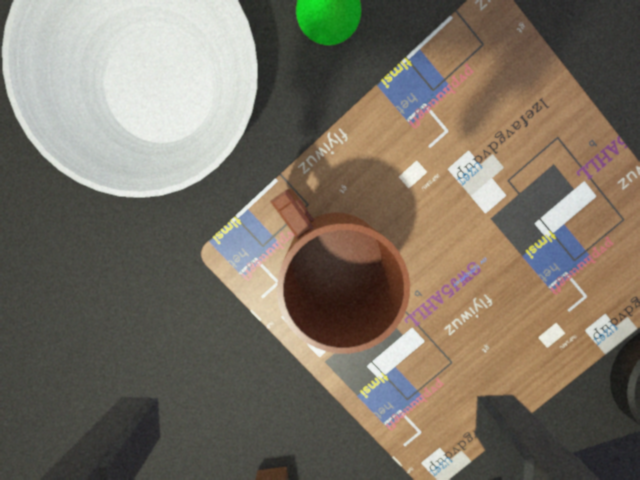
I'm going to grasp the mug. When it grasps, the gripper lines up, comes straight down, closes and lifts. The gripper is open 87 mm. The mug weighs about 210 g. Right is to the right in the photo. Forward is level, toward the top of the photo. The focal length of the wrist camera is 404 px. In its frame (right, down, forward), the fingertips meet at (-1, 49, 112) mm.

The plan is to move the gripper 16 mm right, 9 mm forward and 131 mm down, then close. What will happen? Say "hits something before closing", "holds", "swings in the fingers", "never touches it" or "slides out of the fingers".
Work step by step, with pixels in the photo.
Open fingertips: (271, 275) and (418, 275)
Their height above the table: 79 mm
Way in: clear.
The fingers overlap it by 9 mm from their tips.
Width at the pads: 75 mm
Once gripped, the pads press on it head-on.
Weight: about 210 g
Center of mass: (333, 264), 2 mm horizontally from the middle of where it's gripped
The pads can hold that.
Answer: holds

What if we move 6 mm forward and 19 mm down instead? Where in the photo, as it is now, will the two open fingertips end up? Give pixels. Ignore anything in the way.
(180, 365) and (453, 363)

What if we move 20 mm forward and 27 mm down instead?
(188, 314) and (447, 312)

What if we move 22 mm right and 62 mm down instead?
(266, 333) and (469, 332)

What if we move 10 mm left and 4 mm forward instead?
(122, 403) and (439, 401)

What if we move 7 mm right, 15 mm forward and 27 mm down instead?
(210, 329) and (468, 328)

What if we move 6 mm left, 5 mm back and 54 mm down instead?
(197, 352) and (409, 351)
